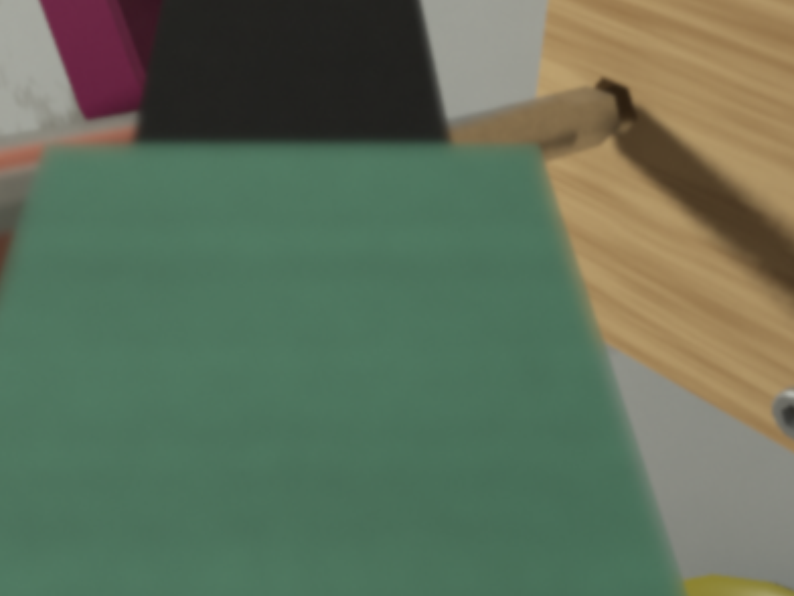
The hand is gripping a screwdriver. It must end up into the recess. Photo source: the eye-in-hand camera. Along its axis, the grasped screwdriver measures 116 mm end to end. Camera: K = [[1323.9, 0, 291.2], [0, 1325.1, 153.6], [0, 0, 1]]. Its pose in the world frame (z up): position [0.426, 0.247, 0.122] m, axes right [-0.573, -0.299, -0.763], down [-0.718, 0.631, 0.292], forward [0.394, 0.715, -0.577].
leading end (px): [595, 115]
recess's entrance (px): [611, 107]
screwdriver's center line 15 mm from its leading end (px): [523, 134]
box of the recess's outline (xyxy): [587, 78, 636, 136]
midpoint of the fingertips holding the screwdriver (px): [291, 137]
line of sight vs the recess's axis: 41.5 degrees
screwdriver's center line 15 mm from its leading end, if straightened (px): [502, 155]
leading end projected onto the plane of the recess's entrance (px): [611, 108]
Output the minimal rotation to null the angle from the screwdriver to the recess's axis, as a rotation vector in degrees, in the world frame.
[-14, 2, 0]
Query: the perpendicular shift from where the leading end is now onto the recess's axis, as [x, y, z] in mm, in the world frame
[0.1, -0.1, 0.0]
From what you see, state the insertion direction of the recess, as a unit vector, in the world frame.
[0.00, 0.00, -1.00]
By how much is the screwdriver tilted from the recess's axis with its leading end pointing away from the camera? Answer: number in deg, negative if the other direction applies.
13.3
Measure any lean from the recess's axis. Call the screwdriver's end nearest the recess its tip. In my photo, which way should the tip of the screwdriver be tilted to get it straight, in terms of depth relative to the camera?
Toward the camera
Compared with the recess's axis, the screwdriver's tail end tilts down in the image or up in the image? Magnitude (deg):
up, 4.1 degrees
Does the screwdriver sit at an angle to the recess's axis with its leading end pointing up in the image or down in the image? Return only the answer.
down
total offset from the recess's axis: 0.1 mm
